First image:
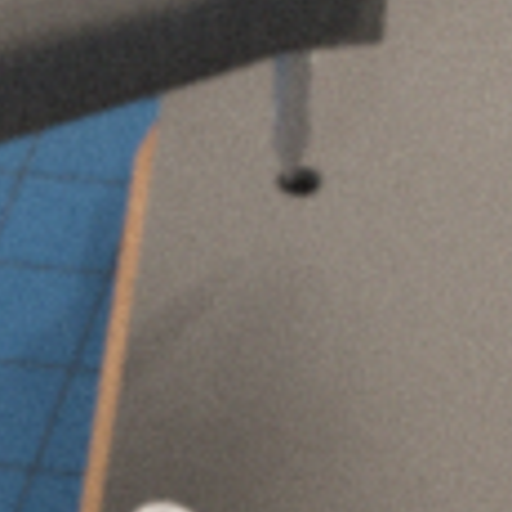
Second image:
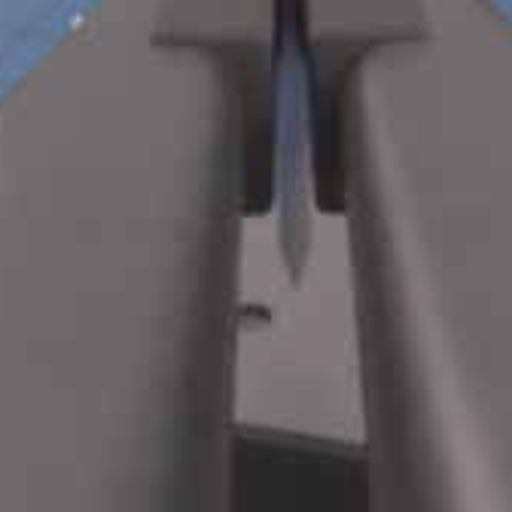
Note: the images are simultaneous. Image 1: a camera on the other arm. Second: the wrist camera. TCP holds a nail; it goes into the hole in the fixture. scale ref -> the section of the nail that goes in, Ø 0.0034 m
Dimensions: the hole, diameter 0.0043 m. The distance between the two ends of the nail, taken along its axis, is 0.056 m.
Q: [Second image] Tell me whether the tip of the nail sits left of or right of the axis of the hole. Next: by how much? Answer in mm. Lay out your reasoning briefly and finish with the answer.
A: Tip at x=296, y=288, hole at x=251, y=317
Gap along the axis ≈ 4.6 mm
Pushed straight in, it lands at x=297, y=329
Its miss has a component of 45.5 px right
Scale that way ≈ 10.26 px/mm
Offset = 45.5 / 10.26 = 4.4 mm
So: 4.4 mm right
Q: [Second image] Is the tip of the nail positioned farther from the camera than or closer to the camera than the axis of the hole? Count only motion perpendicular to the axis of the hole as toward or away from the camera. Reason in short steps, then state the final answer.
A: The second image: tip at x=296, y=288, hole at x=251, y=317
The first image: tip at x=288, y=180, hole at x=299, y=181
Let g be the gap along the axis, d the offset away from the second image's camera, and s the offset to the right in the second image
s ≈ 4.4 mm
In the second image it looks 2.3 mm out along the axis: 0.81 g + 0.59 d - 0.01 s = 2.3
In the first image it looks -1.0 mm across the axis (right is positive): 0.97 d + 0.25 s = -1.0
Solving: g = 4.5 mm, d = -2.2 mm
So: Closer
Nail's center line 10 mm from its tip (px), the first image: x=291, y=98
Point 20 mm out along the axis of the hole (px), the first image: x=306, y=15
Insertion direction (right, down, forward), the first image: [-0.12, 0.68, 0.73]
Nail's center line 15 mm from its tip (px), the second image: x=292, y=146
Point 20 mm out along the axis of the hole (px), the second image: x=245, y=131
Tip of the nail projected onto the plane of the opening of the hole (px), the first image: x=287, y=216
